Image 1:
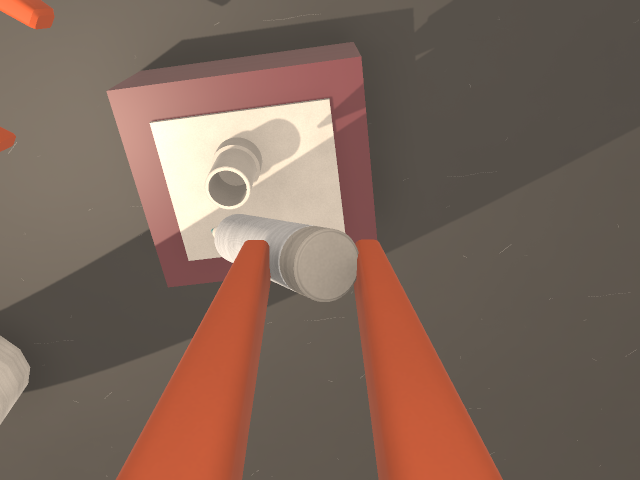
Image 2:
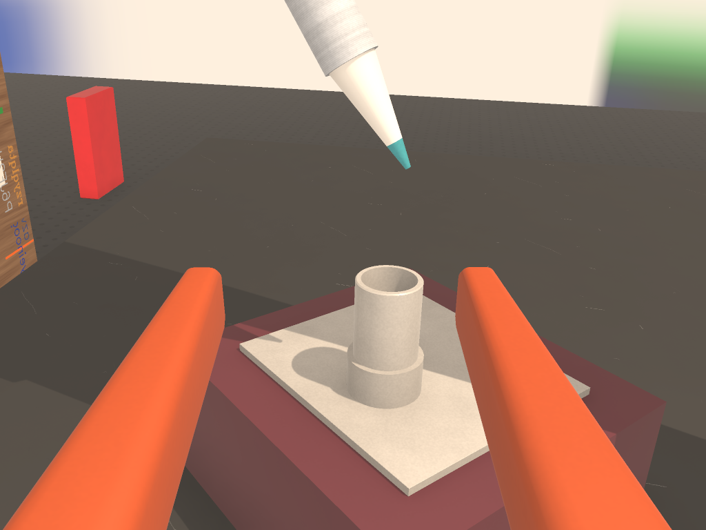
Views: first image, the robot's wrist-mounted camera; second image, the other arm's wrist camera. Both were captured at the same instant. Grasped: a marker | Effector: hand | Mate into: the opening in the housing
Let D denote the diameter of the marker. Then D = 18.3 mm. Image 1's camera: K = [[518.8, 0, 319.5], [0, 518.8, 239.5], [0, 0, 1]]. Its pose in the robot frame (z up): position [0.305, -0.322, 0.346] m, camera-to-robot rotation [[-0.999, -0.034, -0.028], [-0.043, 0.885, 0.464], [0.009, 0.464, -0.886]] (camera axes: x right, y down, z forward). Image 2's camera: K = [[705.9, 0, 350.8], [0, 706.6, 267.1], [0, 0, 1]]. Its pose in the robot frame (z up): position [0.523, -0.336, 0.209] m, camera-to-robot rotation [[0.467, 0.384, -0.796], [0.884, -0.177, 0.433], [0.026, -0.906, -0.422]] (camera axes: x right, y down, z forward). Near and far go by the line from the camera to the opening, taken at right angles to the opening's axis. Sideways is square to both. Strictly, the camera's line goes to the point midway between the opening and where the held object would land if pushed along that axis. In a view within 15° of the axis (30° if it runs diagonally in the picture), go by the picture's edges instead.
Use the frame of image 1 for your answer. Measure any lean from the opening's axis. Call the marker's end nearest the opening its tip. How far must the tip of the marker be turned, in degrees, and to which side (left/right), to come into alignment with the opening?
15 degrees, right
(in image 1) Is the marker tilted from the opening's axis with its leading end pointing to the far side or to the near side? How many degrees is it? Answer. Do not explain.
Far side, 30 degrees
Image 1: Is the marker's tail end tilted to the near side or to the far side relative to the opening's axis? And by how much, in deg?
Near side, 30 degrees
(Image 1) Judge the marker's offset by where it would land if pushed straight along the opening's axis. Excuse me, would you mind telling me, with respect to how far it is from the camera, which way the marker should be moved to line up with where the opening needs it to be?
Nearer the camera
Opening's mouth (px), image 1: [227, 188]
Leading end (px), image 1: [213, 230]
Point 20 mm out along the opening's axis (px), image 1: [221, 205]
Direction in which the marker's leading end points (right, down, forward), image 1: [-0.44, -0.09, 0.89]
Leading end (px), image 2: [408, 168]
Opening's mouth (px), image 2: [389, 279]
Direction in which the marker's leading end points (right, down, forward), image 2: [0.48, 0.86, 0.17]
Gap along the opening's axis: 38 mm
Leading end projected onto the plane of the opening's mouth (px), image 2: [401, 277]
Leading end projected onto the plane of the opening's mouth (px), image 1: [226, 196]
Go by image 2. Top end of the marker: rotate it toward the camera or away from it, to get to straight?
Toward
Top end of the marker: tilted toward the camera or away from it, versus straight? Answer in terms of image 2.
Away
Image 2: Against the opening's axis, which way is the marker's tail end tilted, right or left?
Left
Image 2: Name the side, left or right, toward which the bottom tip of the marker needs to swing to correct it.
left
